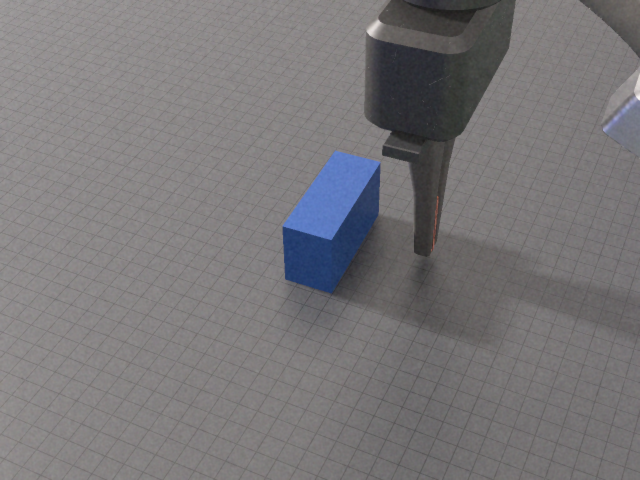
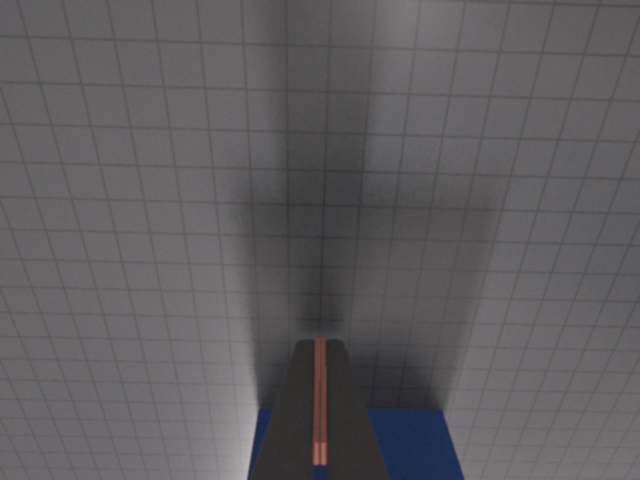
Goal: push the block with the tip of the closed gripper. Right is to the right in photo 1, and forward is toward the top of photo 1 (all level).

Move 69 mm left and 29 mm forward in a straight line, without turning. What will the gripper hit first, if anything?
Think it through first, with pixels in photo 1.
Path of the gripper's tip: (425, 248) to (288, 211)
Height above the table: 6 mm to 6 mm
After 30 mm, a finger hits the block at (364, 229).
Answer: The block
